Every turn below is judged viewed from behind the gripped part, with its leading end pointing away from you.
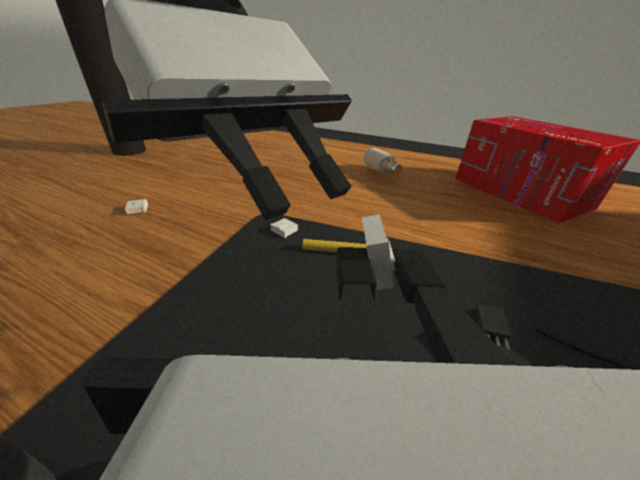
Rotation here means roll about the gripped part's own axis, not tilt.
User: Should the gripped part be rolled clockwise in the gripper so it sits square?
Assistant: yes
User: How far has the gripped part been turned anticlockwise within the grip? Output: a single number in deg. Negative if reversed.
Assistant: 15
